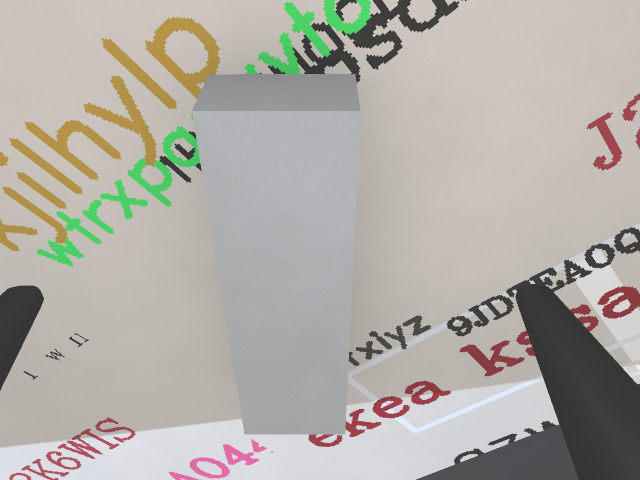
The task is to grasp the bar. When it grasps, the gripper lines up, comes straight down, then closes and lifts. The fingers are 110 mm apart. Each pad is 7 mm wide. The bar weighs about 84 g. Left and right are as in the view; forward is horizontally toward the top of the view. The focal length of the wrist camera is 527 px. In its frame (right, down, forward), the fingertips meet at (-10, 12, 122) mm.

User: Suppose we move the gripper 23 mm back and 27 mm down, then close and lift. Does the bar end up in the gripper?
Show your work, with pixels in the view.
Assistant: Open fingertips: (103, 285) and (470, 283)
Their height above the table: 10 mm
Way in: clear.
The fingers overlap it by 11 mm from their tips.
Width at the pads: 35 mm
Once gripped, the pads press on it head-on.
Weight: about 84 g
Center of mass: (289, 287), 1 mm horizontally from the middle of where it's gripped
The pads can hold that.
Answer: Yes.

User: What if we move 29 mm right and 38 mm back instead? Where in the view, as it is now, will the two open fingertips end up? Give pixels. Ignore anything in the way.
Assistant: (192, 393) and (590, 392)

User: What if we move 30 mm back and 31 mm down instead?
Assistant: (114, 293) and (465, 292)

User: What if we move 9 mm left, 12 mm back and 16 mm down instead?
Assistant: (46, 285) and (455, 284)

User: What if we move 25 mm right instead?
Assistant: (150, 294) and (625, 292)
